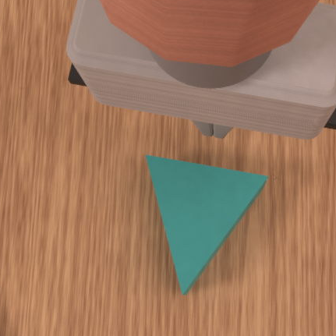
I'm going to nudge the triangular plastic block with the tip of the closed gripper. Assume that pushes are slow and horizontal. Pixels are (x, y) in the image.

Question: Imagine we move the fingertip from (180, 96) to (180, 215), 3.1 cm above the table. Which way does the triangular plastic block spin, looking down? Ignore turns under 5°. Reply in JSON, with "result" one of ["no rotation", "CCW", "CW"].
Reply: {"result": "CCW"}
